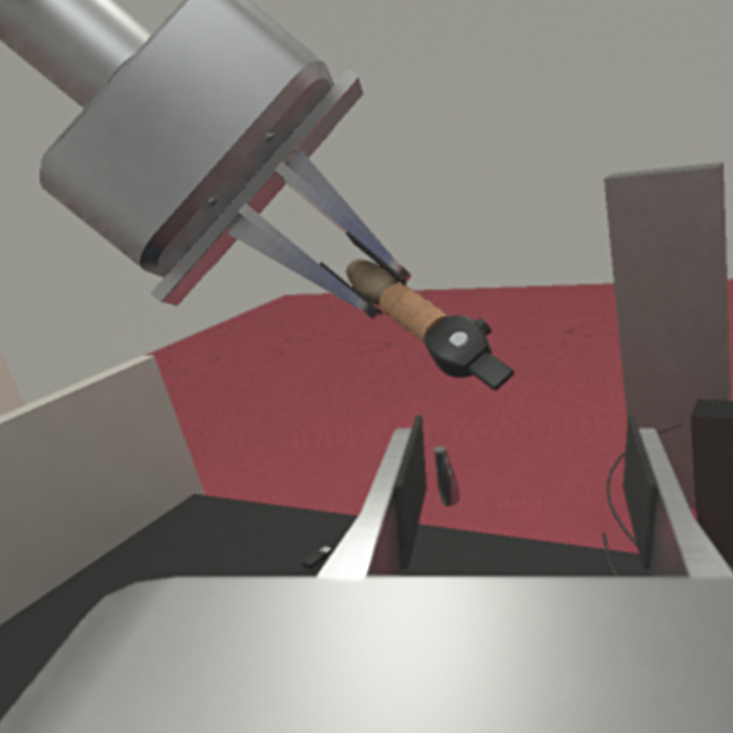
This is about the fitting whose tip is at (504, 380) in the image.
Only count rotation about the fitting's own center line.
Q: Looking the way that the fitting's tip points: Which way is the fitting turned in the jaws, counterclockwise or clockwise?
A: counterclockwise
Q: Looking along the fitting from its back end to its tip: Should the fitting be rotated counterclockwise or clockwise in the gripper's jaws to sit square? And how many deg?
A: clockwise, 14 deg
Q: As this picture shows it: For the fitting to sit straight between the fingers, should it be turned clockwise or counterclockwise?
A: counterclockwise
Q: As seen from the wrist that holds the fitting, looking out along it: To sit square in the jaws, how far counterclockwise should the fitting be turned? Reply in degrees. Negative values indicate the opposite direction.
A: -14
